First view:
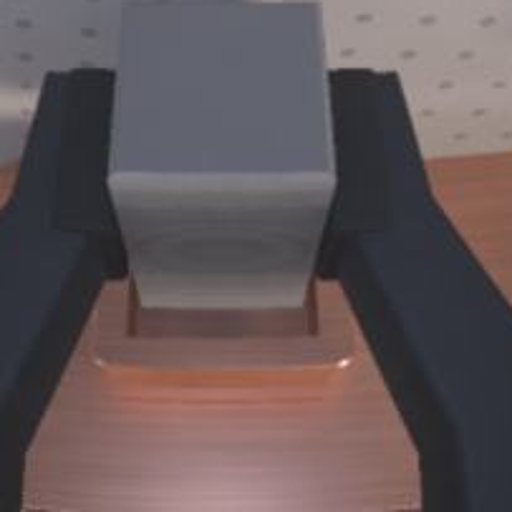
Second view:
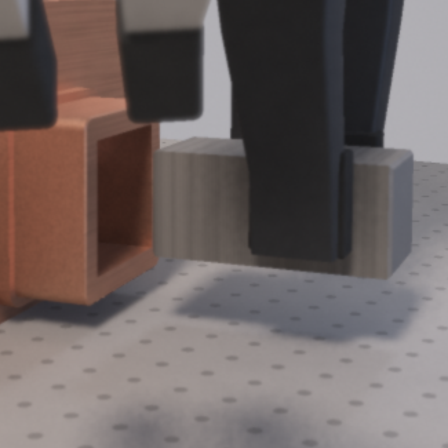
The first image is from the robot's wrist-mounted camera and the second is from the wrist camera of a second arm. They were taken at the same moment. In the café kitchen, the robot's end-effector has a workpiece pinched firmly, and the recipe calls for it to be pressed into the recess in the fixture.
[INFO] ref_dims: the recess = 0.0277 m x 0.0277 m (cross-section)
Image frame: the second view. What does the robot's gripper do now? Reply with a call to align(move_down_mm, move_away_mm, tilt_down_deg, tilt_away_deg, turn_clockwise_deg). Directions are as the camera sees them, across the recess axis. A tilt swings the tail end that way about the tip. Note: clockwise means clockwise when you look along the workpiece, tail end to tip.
align(1.4, 0.2, 0, 0, 0)
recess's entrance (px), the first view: [222, 255]
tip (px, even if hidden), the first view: [221, 241]
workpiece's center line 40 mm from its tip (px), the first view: [221, 120]
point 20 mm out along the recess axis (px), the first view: [222, 209]
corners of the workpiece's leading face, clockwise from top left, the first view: [154, 180], [289, 180], [294, 304], [148, 304]
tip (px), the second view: [171, 194]
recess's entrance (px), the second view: [125, 197]
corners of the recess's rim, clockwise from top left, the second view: [96, 140], [151, 123], [151, 247], [97, 277]
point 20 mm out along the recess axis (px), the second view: [215, 204]
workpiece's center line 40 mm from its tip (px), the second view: [362, 209]
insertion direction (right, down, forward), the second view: [-0.93, -0.03, 0.36]
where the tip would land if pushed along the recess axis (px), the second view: [126, 190]
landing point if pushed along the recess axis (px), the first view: [221, 263]
